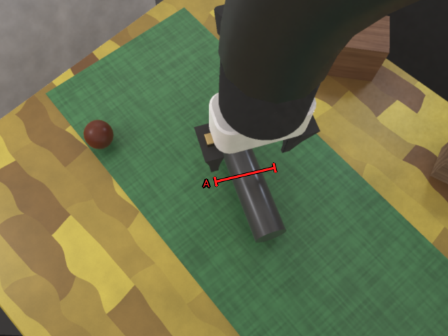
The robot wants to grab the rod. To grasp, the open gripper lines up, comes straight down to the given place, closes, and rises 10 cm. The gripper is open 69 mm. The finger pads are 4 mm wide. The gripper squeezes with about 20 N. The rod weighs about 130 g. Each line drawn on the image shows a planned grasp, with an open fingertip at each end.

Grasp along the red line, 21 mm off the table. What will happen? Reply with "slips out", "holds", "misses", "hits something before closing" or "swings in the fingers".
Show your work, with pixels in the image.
Open fingertips: (215, 181) and (274, 167)
Way in: clear.
The fingers overlap it by 14 mm from their tips.
Width at the pads: 34 mm
Once gripped, the pads press on it about 15° from head-on.
Weight: about 130 g
Center of mass: (246, 175), 0 mm horizontally from the middle of where it's gripped
The pads can hold that.
Answer: holds
